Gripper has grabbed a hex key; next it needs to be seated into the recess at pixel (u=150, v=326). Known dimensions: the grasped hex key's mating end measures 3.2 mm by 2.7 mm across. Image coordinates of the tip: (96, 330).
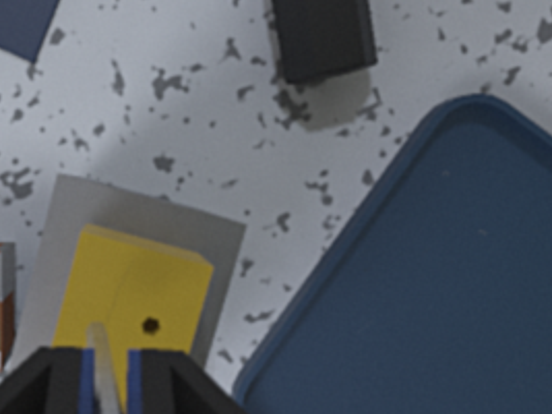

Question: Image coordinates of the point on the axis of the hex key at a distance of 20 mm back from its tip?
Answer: (99, 356)
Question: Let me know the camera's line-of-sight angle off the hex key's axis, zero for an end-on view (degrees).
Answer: 10
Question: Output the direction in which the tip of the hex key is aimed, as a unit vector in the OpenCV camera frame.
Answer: [-0.03, -0.21, 0.98]
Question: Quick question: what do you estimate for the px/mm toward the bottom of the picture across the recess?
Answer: 6.0
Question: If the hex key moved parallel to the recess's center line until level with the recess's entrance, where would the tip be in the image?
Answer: (97, 321)
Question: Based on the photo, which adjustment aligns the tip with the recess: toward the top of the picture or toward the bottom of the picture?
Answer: Down
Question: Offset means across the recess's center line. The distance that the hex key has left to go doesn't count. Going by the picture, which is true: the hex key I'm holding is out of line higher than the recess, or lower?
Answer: higher
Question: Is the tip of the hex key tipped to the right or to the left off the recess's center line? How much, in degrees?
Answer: 3° left
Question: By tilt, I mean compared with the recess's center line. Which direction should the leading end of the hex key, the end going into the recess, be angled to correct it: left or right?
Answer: right
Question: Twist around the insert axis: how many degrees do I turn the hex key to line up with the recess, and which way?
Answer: 14°, clockwise
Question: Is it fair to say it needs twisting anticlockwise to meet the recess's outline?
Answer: No
